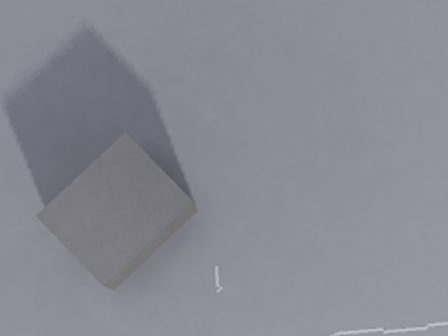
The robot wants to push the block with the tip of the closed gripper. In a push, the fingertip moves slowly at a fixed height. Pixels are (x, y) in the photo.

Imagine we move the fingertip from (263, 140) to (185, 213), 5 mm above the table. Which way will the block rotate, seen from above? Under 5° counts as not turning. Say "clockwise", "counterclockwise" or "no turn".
clockwise
